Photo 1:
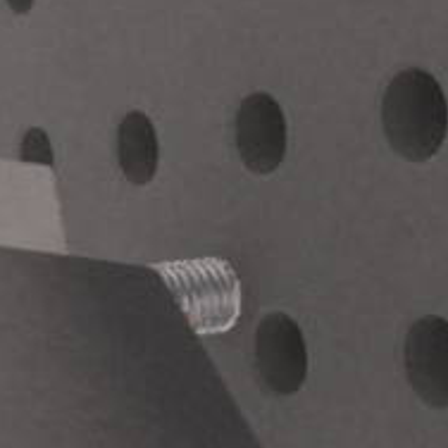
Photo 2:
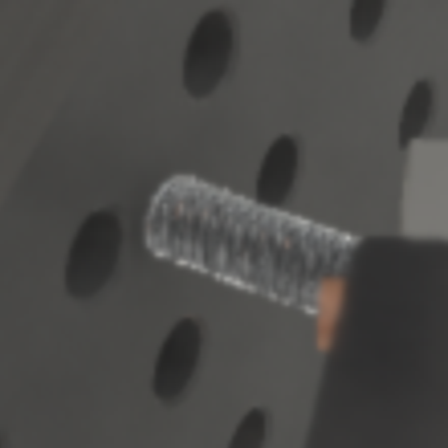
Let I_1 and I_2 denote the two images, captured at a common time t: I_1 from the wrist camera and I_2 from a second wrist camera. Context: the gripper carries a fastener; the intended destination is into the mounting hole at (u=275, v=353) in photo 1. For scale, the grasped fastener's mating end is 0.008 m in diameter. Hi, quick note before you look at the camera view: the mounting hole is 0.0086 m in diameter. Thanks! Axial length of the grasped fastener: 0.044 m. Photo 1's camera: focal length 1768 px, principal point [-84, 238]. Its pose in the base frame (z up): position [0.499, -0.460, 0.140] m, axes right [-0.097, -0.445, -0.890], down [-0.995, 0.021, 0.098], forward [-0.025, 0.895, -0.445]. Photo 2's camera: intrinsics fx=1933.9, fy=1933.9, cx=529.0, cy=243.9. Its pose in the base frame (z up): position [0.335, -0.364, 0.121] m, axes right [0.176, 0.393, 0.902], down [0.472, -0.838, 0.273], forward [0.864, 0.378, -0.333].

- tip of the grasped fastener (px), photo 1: [219, 294]
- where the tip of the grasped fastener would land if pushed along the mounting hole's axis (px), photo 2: [164, 212]
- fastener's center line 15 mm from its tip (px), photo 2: [302, 264]
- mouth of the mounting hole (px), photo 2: [99, 256]
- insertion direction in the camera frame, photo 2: [-0.90, -0.27, 0.33]
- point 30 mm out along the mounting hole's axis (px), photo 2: [393, 354]
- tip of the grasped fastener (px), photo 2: [167, 213]
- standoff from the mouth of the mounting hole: 0.3 mm
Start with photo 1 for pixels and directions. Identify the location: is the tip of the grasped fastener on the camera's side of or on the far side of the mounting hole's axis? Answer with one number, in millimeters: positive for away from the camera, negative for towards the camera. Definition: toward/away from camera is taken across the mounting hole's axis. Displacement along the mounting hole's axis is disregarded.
+7.5
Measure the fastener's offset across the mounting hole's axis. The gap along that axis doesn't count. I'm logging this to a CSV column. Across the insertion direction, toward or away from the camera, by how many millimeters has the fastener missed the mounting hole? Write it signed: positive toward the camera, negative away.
-7.5
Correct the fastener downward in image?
Yes
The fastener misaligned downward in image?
No
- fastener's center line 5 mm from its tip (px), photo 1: [181, 298]
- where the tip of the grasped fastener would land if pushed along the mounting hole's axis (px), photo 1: [221, 293]
